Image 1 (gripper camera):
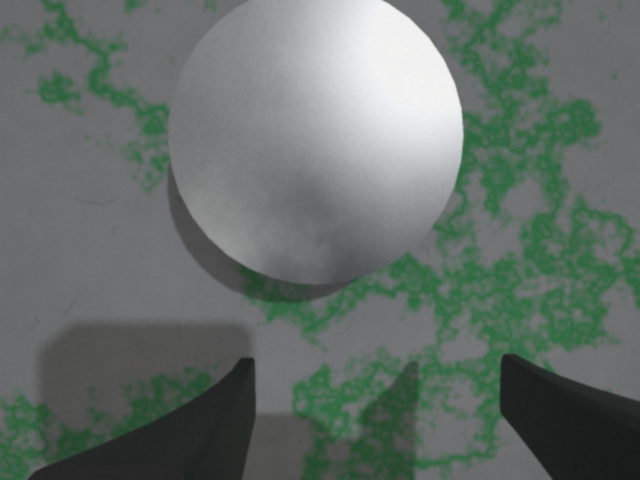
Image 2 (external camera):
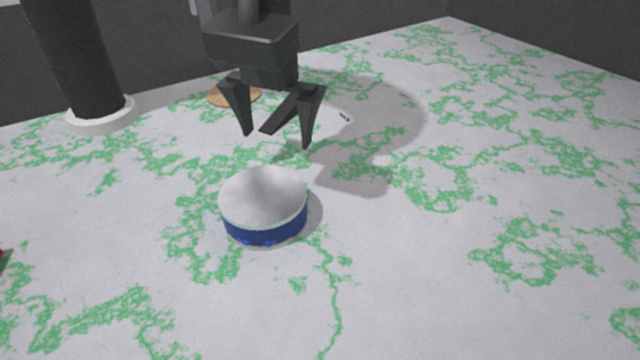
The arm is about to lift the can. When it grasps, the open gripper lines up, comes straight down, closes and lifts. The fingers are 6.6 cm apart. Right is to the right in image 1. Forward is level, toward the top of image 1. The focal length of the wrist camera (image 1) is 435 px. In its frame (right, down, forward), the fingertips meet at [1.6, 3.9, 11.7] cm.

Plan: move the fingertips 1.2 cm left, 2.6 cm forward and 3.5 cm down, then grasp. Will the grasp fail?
Yes
